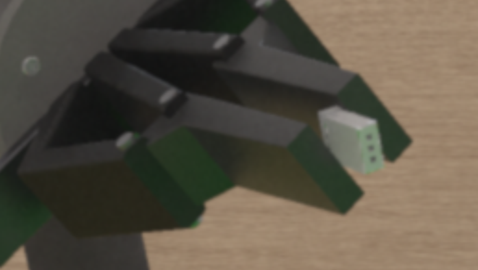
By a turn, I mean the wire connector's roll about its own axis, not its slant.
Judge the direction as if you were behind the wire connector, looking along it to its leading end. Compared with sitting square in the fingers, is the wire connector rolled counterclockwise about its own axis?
Yes
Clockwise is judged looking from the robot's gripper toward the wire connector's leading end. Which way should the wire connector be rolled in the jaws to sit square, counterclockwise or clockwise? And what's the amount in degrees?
28° clockwise
